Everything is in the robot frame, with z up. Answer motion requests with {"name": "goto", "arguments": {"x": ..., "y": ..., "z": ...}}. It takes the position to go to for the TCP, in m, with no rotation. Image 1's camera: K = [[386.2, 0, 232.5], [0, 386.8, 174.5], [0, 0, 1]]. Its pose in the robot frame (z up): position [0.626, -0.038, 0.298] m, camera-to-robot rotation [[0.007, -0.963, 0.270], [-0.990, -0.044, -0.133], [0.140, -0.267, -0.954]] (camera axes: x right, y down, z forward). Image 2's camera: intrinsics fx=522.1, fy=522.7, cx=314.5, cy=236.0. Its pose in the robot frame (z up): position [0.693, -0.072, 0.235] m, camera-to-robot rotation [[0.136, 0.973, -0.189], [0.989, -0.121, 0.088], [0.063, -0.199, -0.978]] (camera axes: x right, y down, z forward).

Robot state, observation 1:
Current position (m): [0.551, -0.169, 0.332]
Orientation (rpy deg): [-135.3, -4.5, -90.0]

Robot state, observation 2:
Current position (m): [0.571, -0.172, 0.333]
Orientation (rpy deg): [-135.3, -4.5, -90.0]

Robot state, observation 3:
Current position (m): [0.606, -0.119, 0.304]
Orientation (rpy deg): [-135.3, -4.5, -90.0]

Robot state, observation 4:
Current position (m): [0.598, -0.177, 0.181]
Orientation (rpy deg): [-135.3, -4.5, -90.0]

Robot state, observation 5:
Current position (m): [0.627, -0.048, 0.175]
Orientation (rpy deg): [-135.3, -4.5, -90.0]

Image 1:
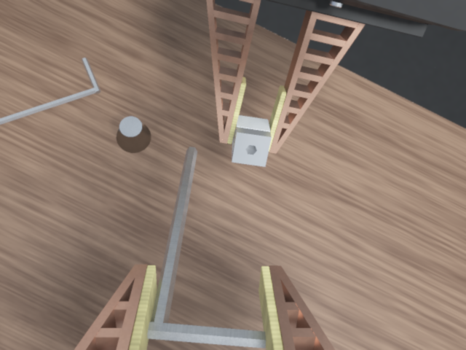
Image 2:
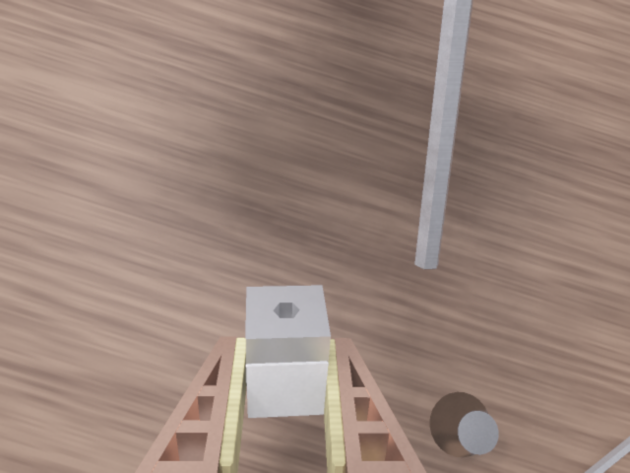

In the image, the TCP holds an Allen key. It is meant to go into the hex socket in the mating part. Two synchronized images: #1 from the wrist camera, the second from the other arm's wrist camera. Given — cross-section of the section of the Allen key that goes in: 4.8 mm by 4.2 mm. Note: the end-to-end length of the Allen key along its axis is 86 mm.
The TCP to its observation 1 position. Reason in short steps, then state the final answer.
Now at [0.627, -0.048, 0.175]
Move by [-0.076, -0.121, 0.157]
x: 0.627 - 0.076 = 0.551
y: -0.048 - 0.121 = -0.169
z: 0.175 + 0.157 = 0.332
Answer: {"name": "goto", "arguments": {"x": 0.551, "y": -0.169, "z": 0.332}}
